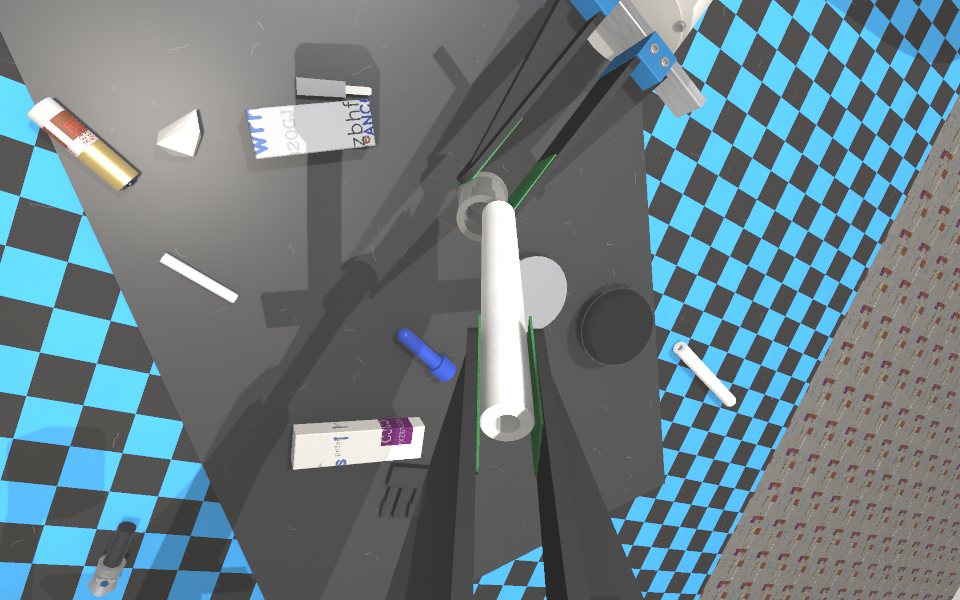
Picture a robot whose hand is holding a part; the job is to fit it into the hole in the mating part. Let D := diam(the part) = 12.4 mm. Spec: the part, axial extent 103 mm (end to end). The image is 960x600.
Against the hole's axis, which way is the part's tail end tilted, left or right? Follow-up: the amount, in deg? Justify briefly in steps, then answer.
Tip at (498, 215)
50 mm back along its center line: (501, 290)
If it were straight, that would be at (498, 272)
The difference has a component of 4.4 px right
At about 3.36 px/mm, that's 4.4 / 3.36 = 1.3 mm
Its tail end leans asin(1.3 / 50) = 1° that way, so its tip points left
Answer: right, 1 degree
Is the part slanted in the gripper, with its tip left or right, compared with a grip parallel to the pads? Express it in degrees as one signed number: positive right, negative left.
0
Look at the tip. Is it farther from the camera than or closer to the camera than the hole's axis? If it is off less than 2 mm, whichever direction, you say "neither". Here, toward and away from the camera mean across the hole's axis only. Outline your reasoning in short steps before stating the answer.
Tip at (498, 215), hole at (480, 218)
Gap along the axis ≈ 5.6 mm
Pushed straight in, it lands at (498, 211)
Its miss has a component of 8.4 px closer to the camera
Scale that way ≈ 2.48 px/mm
Offset = 8.4 / 2.48 = 3.4 mm
Answer: closer
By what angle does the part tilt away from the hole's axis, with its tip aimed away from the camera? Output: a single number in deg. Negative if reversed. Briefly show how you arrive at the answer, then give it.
Tip at (498, 215)
50 mm back along its center line: (501, 290)
If it were straight, that would be at (498, 272)
The difference has a component of 19.1 px farther from the camera
At about 3.02 px/mm, that's 19.1 / 3.02 = 6.3 mm
Its tail end leans asin(6.3 / 50) = 7° that way, so its tip points closer to the camera
Answer: -7
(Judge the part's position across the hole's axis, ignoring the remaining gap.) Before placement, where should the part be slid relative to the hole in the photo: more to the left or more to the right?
It should be slid more to the left.
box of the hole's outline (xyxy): [463, 202, 498, 234]
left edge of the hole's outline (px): (463, 217)
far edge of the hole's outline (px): (480, 234)
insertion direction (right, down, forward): [0.03, -0.47, 0.88]
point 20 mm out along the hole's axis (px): (479, 237)
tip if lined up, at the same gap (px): (480, 223)
